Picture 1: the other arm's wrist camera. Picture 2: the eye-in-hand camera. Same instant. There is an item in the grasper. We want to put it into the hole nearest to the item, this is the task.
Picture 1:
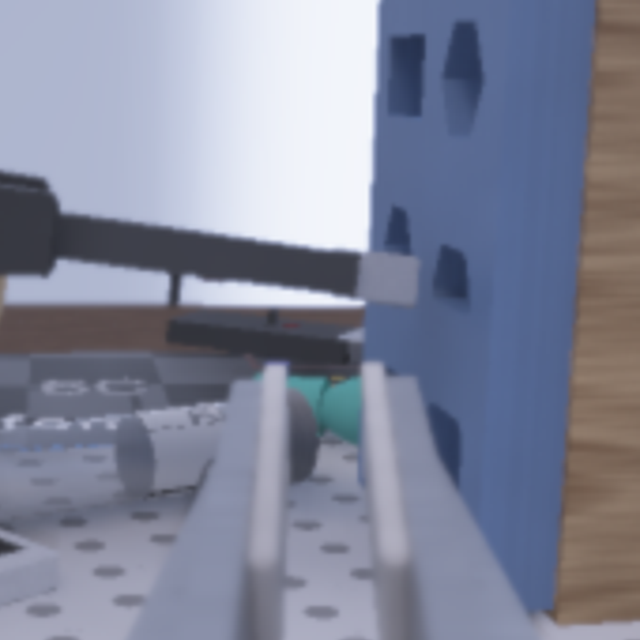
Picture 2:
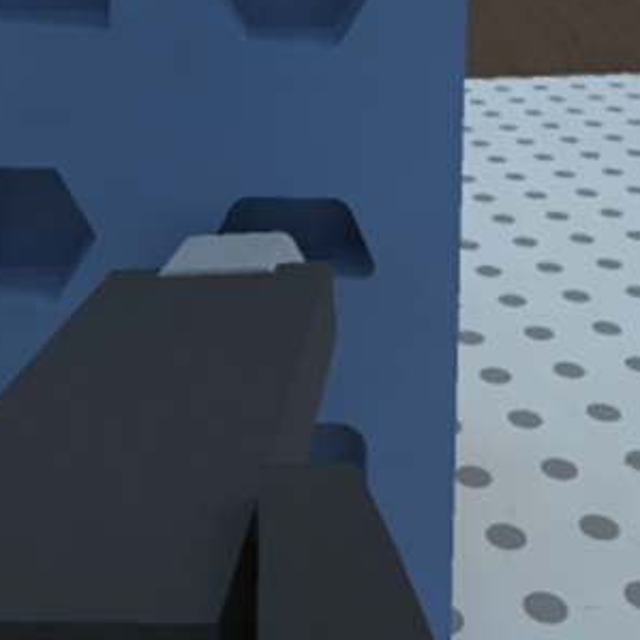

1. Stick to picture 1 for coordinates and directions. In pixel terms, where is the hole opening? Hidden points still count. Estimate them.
[451, 277]

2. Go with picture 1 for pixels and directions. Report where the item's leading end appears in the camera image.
[410, 281]

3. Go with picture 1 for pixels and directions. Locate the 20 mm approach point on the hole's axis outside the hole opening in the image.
[342, 277]

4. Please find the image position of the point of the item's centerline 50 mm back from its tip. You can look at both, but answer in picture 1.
[136, 244]

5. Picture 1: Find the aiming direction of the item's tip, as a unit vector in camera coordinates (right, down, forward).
[0.99, 0.13, 0.11]

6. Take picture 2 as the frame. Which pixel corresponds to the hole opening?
[289, 238]

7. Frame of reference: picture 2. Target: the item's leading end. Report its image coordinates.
[240, 269]

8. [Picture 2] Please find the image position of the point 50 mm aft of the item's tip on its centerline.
[129, 470]

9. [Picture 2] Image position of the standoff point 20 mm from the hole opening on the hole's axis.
[293, 312]

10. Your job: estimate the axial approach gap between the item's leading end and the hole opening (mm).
5.6 mm

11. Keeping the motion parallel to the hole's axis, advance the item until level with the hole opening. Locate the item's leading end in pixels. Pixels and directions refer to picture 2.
[241, 250]

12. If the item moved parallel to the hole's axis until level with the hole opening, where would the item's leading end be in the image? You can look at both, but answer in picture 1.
[440, 281]

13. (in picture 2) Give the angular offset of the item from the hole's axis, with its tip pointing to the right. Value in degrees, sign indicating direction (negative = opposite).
9

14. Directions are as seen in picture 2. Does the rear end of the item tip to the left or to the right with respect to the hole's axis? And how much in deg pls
left, 9 deg

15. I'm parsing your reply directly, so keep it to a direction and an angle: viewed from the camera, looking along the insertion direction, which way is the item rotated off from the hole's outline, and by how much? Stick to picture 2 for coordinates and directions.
counterclockwise 6°

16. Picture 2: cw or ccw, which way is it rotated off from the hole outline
ccw

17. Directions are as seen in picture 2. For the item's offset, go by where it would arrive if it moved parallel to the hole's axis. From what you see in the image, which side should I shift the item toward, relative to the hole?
The right

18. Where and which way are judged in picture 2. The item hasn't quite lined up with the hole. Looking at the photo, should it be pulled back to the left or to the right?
It should be pulled back to the right.

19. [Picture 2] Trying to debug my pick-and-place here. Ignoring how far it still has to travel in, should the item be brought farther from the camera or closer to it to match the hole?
Closer

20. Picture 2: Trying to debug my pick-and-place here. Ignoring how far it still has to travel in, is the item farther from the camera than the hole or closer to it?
Farther

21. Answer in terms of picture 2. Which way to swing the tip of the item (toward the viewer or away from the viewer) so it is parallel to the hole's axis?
toward

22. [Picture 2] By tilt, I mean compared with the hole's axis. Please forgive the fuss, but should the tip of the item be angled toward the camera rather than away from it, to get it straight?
Yes

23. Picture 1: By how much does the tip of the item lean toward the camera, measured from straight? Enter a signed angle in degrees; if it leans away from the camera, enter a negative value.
8°

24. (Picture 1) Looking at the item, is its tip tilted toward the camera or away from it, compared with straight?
toward
